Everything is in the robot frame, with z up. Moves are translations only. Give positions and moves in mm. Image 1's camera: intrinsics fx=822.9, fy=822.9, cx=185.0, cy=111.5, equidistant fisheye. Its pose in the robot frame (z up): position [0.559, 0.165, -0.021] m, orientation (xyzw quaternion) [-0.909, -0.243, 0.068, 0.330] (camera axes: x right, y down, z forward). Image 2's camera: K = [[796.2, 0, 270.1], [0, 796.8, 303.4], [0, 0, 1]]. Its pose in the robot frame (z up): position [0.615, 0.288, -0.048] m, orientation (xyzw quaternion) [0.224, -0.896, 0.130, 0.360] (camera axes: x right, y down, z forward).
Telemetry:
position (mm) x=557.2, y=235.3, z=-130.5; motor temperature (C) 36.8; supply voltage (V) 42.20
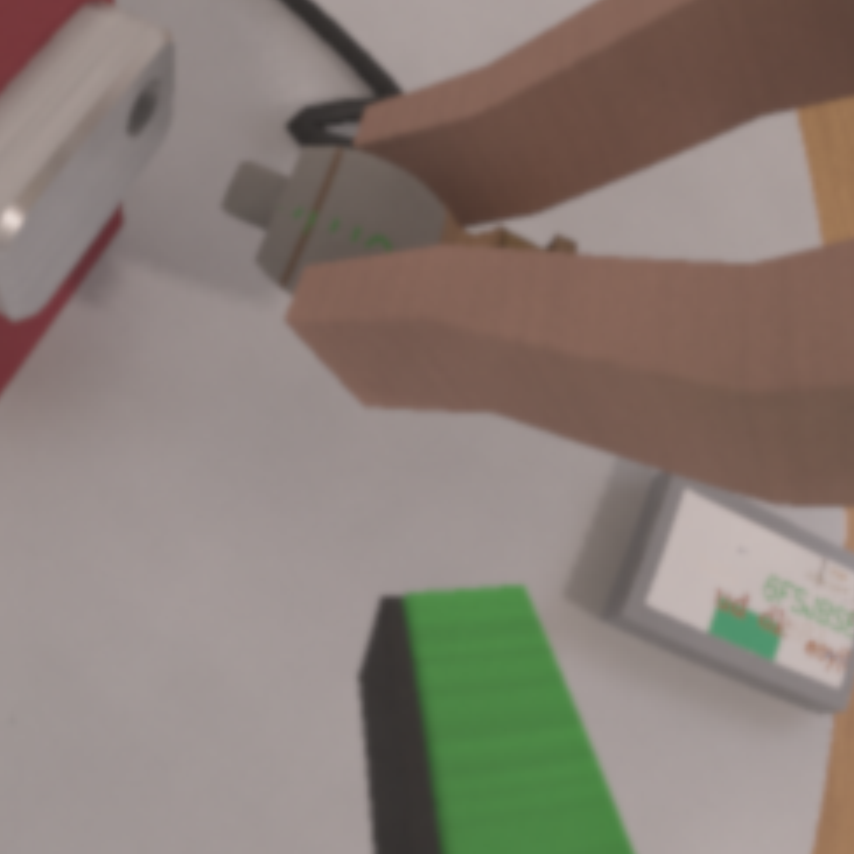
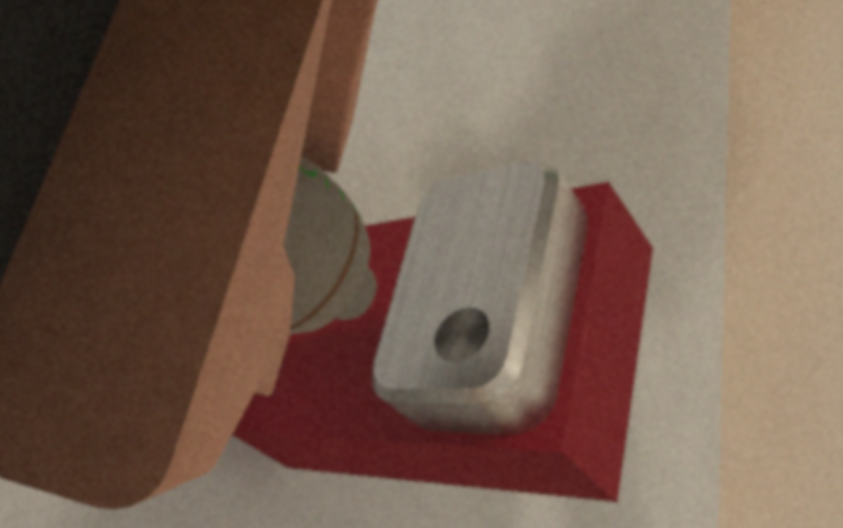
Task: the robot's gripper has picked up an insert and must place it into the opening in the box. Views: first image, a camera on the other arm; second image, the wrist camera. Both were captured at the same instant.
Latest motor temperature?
36.8 C
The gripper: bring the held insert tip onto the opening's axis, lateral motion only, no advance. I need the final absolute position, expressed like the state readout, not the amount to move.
x=557.2, y=234.5, z=-120.7
